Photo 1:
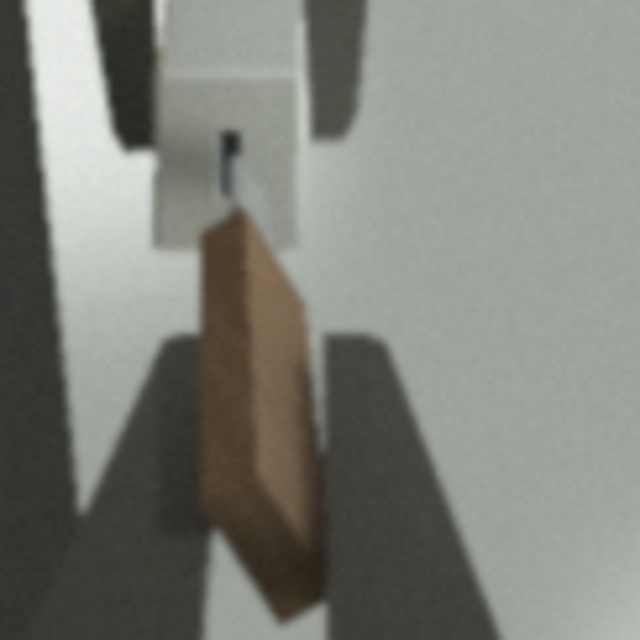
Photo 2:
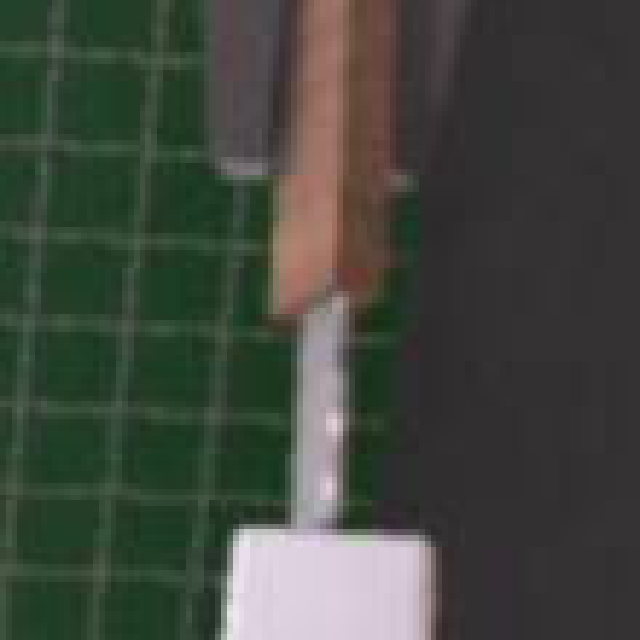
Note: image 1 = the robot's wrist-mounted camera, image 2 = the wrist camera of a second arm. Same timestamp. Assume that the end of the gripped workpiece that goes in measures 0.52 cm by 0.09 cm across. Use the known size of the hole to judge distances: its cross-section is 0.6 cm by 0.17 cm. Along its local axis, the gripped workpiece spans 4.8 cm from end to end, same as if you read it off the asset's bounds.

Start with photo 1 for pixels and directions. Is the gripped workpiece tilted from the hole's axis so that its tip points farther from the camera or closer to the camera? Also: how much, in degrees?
4 degrees farther
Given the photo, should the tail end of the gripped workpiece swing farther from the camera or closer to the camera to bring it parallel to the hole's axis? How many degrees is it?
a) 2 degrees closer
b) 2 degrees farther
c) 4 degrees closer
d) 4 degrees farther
d
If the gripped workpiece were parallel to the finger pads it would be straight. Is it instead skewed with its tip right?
no
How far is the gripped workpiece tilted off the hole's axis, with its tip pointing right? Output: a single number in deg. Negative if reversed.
-2
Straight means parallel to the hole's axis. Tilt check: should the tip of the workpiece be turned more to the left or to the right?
right
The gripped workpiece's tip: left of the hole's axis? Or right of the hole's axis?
right
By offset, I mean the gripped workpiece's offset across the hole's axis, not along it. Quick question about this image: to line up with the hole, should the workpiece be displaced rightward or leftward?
It should be displaced leftward.
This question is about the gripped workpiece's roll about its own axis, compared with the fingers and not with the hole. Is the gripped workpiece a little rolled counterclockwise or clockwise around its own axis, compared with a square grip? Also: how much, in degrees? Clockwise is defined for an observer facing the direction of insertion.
31 degrees counterclockwise
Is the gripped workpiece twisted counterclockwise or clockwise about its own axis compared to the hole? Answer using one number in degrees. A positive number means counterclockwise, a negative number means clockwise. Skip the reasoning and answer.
31
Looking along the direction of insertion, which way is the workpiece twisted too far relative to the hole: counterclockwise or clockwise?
counterclockwise
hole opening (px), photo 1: (227, 165)
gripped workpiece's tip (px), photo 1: (248, 182)
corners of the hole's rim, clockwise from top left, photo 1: (218, 131), (239, 132), (237, 199), (216, 199)
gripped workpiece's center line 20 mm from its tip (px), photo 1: (255, 308)
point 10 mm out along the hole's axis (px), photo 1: (225, 232)
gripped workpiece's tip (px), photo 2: (315, 524)
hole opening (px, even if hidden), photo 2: (338, 567)
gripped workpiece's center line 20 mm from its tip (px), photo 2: (330, 223)
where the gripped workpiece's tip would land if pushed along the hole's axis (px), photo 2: (312, 565)
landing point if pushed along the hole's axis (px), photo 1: (248, 165)
